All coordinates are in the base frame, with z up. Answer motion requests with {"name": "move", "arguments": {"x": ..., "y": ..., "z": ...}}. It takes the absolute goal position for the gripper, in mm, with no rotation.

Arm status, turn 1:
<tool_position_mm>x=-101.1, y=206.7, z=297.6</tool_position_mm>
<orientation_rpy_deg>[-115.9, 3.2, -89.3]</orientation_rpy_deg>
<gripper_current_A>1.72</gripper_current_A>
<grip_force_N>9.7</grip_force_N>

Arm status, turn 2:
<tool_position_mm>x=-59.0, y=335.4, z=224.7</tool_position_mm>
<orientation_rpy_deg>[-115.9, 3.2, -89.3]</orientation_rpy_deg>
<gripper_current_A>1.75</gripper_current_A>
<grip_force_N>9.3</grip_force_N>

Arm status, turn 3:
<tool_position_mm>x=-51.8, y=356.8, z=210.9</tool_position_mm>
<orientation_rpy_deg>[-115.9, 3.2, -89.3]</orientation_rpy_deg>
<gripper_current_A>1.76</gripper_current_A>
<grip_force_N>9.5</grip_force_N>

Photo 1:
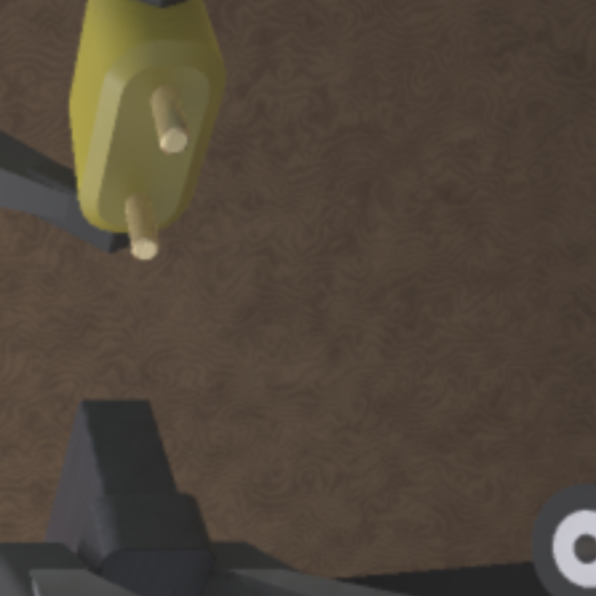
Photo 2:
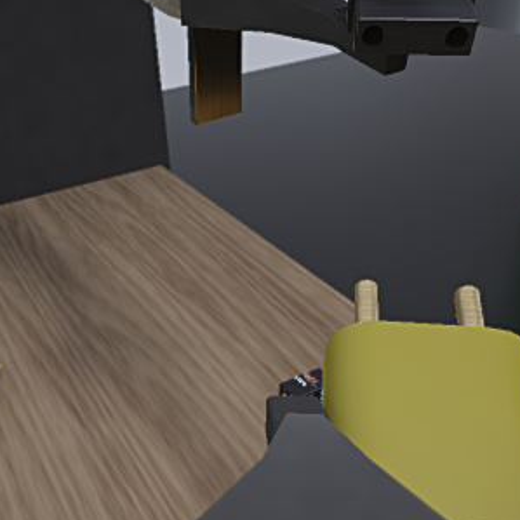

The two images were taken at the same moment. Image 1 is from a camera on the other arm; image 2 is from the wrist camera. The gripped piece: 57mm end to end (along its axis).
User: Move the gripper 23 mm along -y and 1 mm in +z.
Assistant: {"name": "move", "arguments": {"x": -51.8, "y": 333.8, "z": 211.9}}
